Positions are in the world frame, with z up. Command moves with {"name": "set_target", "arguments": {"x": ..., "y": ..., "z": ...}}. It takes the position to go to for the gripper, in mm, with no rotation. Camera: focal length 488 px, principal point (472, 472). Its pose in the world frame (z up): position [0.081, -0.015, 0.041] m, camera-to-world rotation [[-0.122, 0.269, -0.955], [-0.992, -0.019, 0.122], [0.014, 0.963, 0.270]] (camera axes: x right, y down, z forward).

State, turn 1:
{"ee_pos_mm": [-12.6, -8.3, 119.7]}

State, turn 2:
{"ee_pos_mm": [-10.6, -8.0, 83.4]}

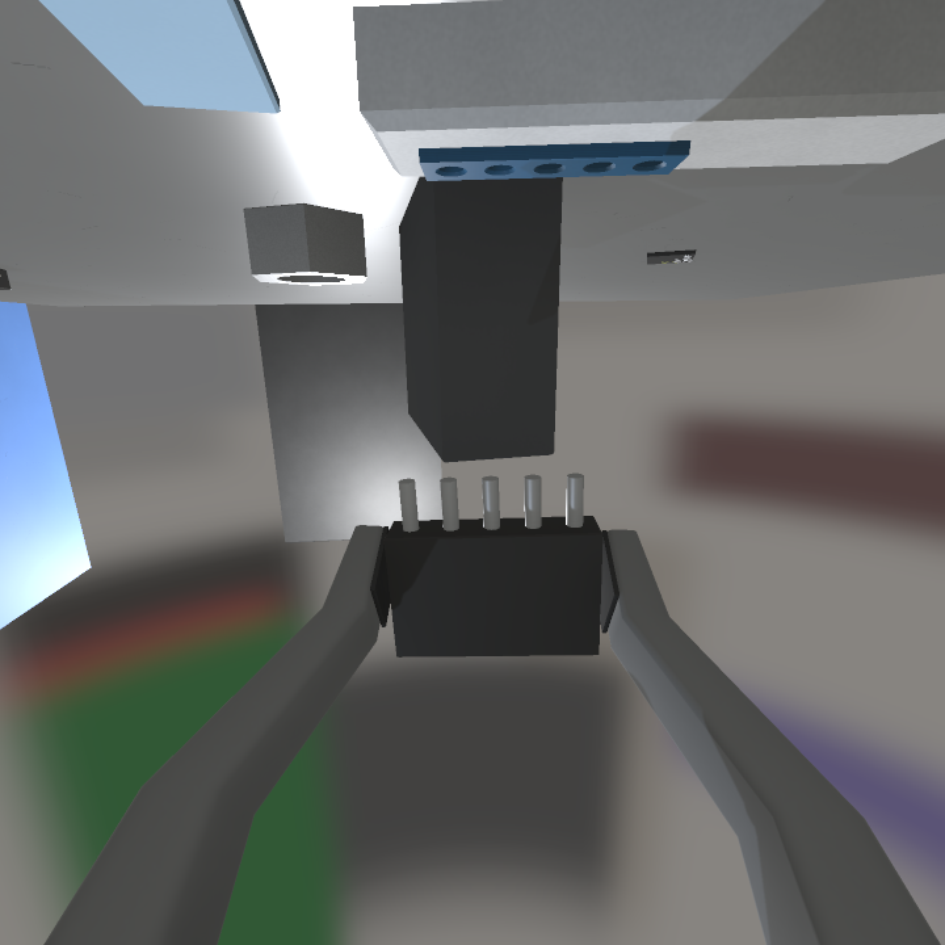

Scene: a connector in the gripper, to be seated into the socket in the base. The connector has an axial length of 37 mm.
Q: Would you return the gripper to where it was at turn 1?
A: {"name": "set_target", "arguments": {"x": -12.6, "y": -8.3, "z": 119.7}}

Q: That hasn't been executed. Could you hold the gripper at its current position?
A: {"name": "set_target", "arguments": {"x": -10.6, "y": -8.0, "z": 83.4}}

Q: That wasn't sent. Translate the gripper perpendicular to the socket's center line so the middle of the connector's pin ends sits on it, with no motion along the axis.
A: {"name": "set_target", "arguments": {"x": -12.6, "y": -17.7, "z": 83.4}}
